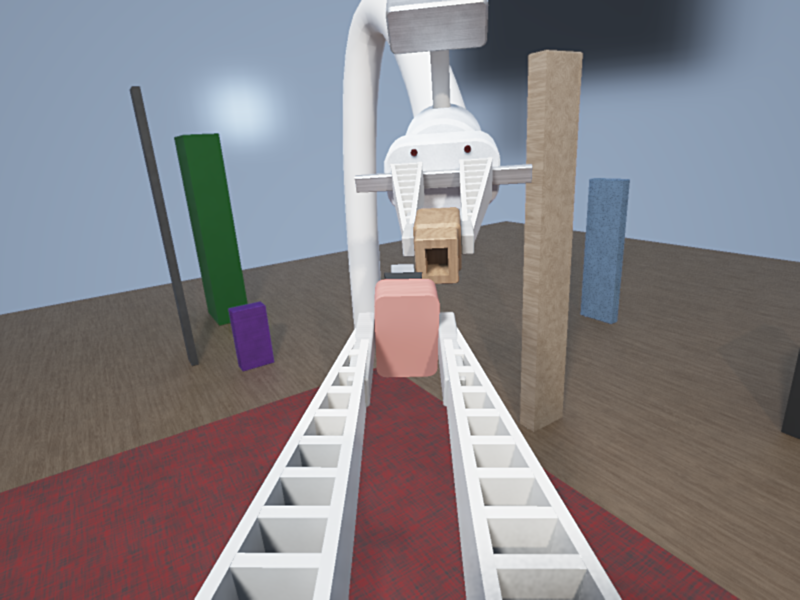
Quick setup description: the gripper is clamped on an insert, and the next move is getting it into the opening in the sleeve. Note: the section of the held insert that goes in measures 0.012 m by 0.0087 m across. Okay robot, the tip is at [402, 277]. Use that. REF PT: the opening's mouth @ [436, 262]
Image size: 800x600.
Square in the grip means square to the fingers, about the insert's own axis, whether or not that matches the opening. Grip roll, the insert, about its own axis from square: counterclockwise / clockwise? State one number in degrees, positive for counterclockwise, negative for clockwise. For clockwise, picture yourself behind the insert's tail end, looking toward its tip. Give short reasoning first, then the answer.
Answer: Across its tip, its midline runs from [392, 277] to [412, 277]
Square in the fingers, that would run from [392, 277] to [412, 277]
So it's rolled about 0°
So: 0
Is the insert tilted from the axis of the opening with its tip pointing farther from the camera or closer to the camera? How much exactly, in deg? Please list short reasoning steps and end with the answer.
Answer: Tip at [402, 277]
30 mm back along its center line: [405, 313]
If it were straight, that would be at [395, 317]
The difference has a component of 4.7 px closer to the camera
At about 2.39 px/mm, that's 4.7 / 2.39 = 2.0 mm
Its tail end leans asin(2.0 / 30) = 4° that way, so its tip points farther from the camera
So: Farther, 4 deg
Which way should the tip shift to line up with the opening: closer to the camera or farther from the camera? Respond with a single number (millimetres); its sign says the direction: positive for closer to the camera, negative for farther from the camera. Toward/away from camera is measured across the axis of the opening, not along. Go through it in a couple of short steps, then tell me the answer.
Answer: Tip at [402, 277], opening at [436, 262]
Gap along the axis ≈ 13.4 mm
Pushed straight in, it lands at [405, 263]
Its miss has a component of 4.8 px farther from the camera
Scale that way ≈ 2.1 px/mm
Offset = 4.8 / 2.1 = 2.3 mm
So: 2.3
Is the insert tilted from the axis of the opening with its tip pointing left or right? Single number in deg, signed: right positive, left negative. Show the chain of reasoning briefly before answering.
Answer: Tip at [402, 277]
30 mm back along its center line: [405, 313]
If it were straight, that would be at [395, 317]
The difference has a component of 9.6 px right
At about 2.84 px/mm, that's 9.6 / 2.84 = 3.4 mm
Its tail end leans asin(3.4 / 30) = 7° that way, so its tip points left
So: -7
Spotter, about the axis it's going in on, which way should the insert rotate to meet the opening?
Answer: Counterclockwise
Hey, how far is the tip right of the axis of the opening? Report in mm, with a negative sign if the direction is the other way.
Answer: -13.5
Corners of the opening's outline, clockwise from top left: [424, 248], [447, 247], [448, 275], [426, 276]
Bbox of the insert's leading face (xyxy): [392, 264, 412, 290]
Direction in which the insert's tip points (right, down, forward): [-0.02, -0.46, 0.89]
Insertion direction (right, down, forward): [0.09, -0.51, 0.86]
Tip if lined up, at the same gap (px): [436, 276]
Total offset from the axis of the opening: 13.7 mm
